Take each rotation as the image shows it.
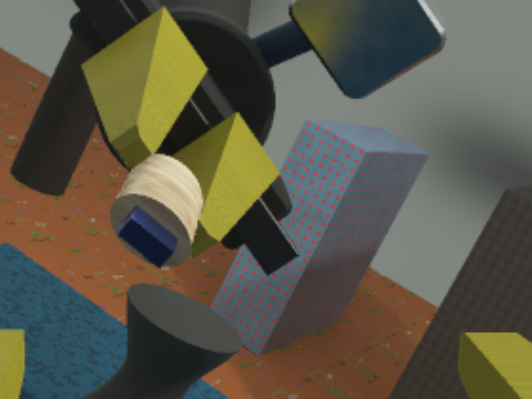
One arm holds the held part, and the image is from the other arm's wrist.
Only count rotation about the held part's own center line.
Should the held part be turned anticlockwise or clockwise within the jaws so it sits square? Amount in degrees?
Clockwise, 15°
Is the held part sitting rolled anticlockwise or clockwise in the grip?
Anticlockwise
